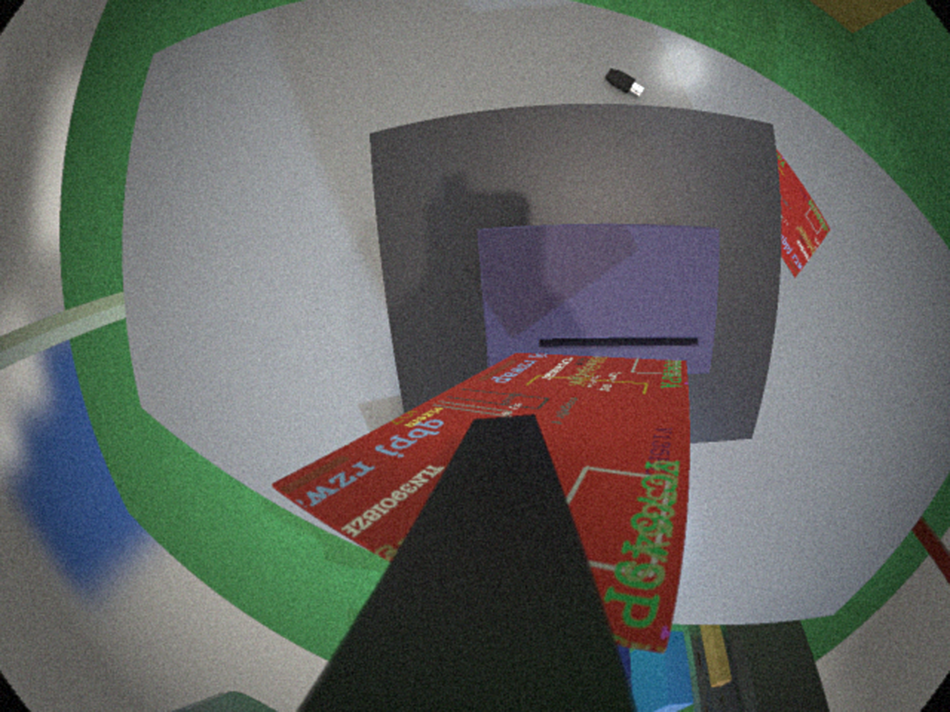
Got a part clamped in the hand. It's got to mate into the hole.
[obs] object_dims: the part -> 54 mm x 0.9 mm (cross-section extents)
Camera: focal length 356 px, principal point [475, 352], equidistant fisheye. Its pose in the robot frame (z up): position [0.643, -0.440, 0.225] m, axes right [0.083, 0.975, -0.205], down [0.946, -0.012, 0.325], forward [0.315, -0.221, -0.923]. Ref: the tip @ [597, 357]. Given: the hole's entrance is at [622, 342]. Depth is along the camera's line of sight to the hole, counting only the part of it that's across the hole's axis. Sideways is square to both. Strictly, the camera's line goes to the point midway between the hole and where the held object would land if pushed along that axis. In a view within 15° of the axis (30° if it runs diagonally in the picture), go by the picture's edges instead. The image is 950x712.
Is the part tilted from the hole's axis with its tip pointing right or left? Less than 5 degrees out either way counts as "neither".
right
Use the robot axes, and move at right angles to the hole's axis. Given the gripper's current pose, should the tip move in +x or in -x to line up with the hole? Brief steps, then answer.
Move right ≈ 9.3 mm, along [-0.45, 0.89, 0.00]
Move away from the camera ≈ 3.5 mm, along [0.89, 0.45, 0.00]
x: 9.3 × -0.45 + 3.5 × 0.89 = -1.1 mm
So: -x
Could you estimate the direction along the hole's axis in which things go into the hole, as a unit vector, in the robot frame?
[0.00, 0.00, -1.00]
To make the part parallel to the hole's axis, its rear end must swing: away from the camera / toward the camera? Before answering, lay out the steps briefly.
Tip at [597, 357]
30 mm back along its center line: [568, 390]
If it were straight, that would be at [611, 403]
The difference has a component of 26.1 px toward the camera
At about 3.99 px/mm, that's 26.1 / 3.99 = 6.5 mm
Its rear end leans asin(6.5 / 30) = 13° that way, so its tip points away from the camera
So: away
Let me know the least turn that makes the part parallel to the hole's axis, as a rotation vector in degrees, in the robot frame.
[-19, 5, 0]
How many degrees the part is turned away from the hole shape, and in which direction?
2° counterclockwise
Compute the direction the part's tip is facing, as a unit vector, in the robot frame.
[0.08, 0.33, -0.94]
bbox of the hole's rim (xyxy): [538, 337, 698, 347]
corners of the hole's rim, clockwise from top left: [538, 339], [698, 337], [697, 345], [539, 347]
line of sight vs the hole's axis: 20 degrees
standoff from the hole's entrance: 11.9 mm
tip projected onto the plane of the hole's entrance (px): [592, 345]
